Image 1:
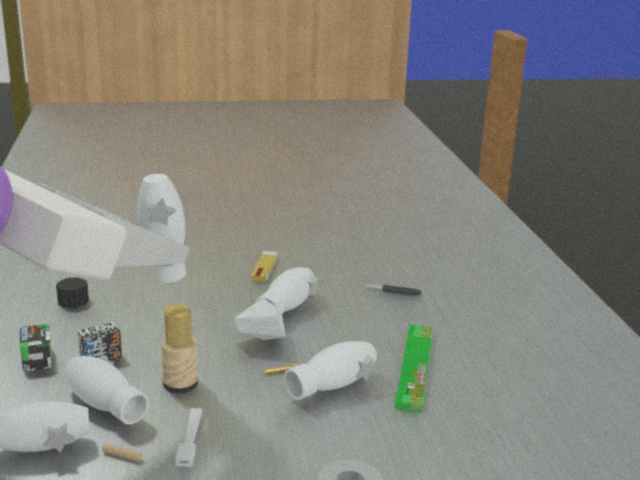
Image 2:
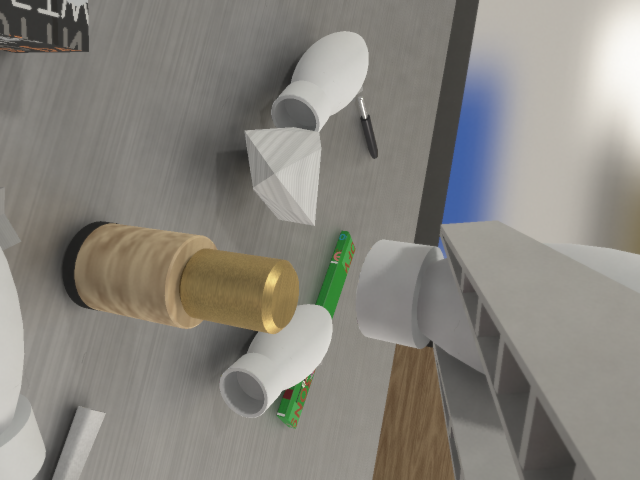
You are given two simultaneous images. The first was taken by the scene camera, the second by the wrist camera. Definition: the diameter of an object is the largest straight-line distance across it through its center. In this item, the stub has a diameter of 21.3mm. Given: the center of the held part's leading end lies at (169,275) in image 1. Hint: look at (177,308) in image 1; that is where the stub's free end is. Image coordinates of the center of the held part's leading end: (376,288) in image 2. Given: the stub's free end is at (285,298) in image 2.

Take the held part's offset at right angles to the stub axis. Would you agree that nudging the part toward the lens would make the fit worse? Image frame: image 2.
Yes

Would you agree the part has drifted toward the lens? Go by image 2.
Yes

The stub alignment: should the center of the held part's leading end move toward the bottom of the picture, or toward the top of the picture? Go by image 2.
Down

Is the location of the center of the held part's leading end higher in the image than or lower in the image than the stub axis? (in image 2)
Higher

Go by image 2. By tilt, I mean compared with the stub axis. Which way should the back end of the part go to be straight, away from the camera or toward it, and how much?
Away from the camera, 5 degrees.

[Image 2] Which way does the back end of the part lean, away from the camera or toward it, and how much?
Toward the camera, 5 degrees.

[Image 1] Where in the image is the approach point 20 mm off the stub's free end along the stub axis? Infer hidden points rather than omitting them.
(176,286)

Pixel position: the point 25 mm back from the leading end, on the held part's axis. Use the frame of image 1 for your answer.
(165,246)

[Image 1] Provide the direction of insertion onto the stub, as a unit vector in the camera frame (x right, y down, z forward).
[-0.03, 0.92, 0.40]

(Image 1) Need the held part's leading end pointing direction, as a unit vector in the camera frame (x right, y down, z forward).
[0.05, 0.90, 0.44]

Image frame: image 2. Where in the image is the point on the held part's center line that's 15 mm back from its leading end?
(432,298)

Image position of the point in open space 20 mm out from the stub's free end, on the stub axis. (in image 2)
(352,309)

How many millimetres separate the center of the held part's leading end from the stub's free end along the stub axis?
27.0 mm

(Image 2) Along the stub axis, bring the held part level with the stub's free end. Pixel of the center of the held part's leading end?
(283,273)

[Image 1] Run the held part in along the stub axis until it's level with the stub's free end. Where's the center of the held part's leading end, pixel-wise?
(171,305)

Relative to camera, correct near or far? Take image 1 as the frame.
Near

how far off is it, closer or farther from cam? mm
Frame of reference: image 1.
farther, 6.2 mm
